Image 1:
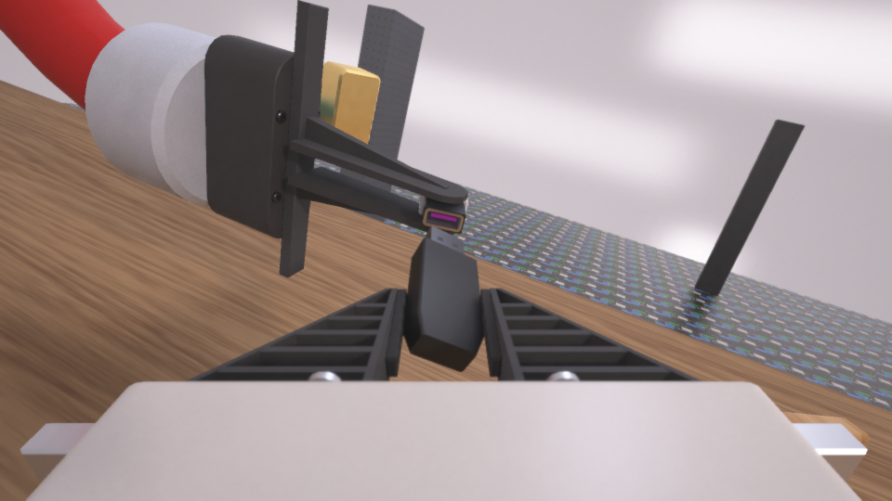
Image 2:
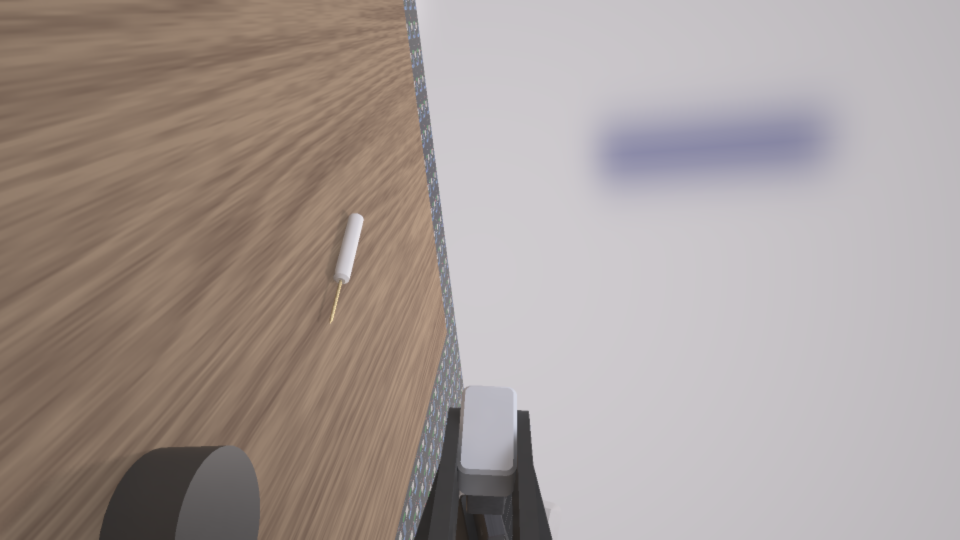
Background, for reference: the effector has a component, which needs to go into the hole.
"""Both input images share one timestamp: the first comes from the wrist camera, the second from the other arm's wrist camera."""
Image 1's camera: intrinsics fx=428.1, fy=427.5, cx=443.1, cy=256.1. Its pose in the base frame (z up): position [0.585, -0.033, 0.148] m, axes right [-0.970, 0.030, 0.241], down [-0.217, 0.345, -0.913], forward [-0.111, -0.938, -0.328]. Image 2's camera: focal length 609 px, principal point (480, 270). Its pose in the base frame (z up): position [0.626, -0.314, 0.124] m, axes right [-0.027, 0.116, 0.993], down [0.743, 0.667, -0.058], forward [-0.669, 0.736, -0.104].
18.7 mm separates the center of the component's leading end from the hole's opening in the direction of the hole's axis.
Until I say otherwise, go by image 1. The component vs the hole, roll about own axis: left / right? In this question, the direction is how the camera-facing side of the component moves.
right
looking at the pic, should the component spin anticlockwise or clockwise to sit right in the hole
anticlockwise
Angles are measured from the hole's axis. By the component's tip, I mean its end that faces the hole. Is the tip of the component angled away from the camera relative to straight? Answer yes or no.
no
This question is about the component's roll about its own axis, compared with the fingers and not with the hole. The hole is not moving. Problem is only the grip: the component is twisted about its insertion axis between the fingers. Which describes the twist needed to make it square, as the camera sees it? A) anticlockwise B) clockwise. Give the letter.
A
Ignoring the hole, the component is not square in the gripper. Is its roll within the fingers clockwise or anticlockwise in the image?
Clockwise
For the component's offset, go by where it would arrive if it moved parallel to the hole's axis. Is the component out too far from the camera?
No
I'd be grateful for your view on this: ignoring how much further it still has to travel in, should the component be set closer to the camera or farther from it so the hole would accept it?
farther
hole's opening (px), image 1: (443, 220)
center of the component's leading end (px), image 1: (444, 237)
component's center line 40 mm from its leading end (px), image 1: (443, 324)
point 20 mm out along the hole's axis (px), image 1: (443, 243)
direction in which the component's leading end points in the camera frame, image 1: [0.01, -0.58, 0.82]
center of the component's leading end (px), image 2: (491, 510)
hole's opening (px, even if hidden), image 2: (486, 478)
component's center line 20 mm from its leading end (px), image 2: (479, 536)
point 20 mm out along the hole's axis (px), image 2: (485, 512)
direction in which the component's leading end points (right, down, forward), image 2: [0.15, -0.64, -0.76]
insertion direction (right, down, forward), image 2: [0.01, -0.67, -0.74]
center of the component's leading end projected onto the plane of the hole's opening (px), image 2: (493, 478)
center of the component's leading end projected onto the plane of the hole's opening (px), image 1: (444, 216)
